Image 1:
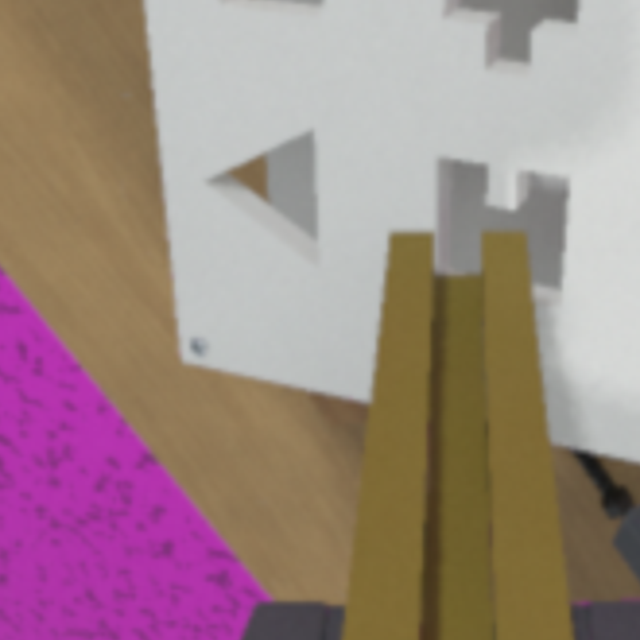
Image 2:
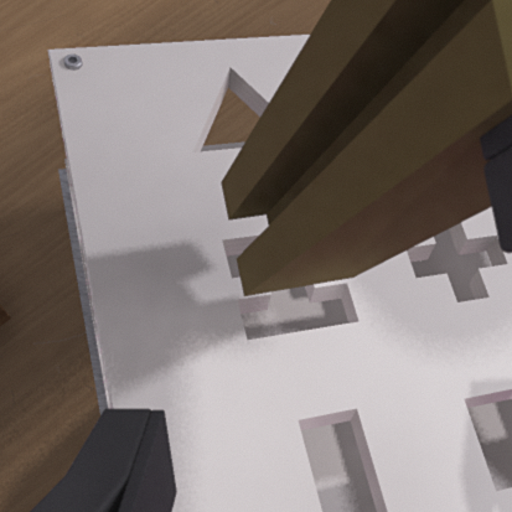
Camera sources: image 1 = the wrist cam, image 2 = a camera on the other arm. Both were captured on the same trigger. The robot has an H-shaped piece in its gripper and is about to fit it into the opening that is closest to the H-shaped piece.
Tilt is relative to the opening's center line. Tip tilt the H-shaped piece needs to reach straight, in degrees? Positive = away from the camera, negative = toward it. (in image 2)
-18.6°
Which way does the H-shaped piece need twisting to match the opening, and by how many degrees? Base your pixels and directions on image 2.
Clockwise, 1.6°
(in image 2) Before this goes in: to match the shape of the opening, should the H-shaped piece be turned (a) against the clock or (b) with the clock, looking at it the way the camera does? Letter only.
b
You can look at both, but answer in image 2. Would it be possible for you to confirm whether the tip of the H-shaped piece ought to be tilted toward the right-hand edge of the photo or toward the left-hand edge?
It ought to be tilted toward the right-hand edge.
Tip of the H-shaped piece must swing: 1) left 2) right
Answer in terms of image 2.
2
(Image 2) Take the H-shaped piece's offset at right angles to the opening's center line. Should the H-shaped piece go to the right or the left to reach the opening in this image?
The right
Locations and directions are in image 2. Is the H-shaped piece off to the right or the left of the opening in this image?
The left
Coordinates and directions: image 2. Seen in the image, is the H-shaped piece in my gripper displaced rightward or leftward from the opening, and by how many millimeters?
Leftward, 3.2 mm
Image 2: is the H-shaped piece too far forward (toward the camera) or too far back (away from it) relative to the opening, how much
too far forward, 1.3 mm
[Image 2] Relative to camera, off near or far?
Near
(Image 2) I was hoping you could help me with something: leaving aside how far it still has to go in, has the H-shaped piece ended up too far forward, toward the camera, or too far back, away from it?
forward
